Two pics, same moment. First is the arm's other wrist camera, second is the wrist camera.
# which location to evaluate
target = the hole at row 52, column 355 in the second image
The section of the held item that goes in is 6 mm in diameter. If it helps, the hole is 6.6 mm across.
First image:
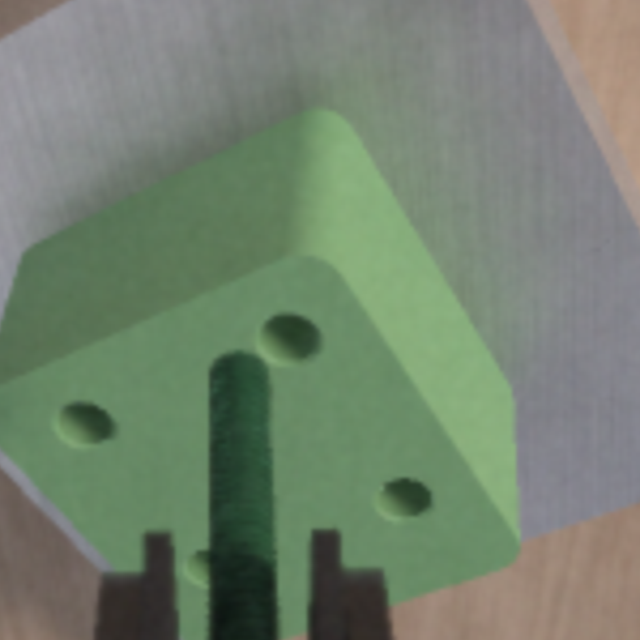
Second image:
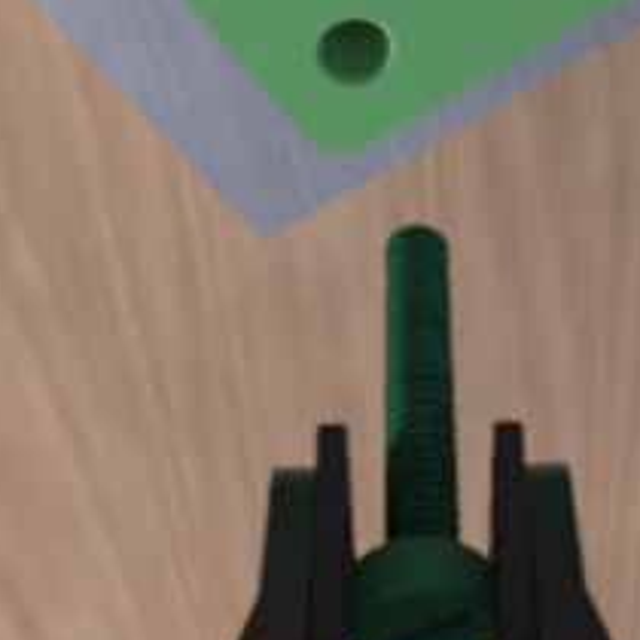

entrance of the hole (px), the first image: (288, 340)
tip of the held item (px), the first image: (239, 372)
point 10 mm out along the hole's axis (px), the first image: (281, 402)
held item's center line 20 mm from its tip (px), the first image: (241, 523)
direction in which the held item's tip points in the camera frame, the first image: [-0.03, -0.75, 0.66]
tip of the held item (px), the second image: (417, 247)
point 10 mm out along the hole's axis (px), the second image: (365, 117)
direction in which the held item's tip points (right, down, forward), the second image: [-0.03, -0.75, 0.66]
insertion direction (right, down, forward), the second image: [-0.13, -0.75, 0.65]
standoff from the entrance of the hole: 17 mm
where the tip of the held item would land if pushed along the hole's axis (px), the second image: (397, 133)
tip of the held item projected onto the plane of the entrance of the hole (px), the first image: (253, 266)
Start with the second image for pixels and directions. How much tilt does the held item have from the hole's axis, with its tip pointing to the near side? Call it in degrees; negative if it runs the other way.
-1
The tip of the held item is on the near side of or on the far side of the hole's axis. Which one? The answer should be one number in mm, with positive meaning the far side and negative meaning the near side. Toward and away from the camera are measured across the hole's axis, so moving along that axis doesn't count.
10
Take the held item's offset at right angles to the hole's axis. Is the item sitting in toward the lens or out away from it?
out
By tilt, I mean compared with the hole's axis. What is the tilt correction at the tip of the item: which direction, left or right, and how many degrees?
Left, 6°
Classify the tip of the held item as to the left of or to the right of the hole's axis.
right
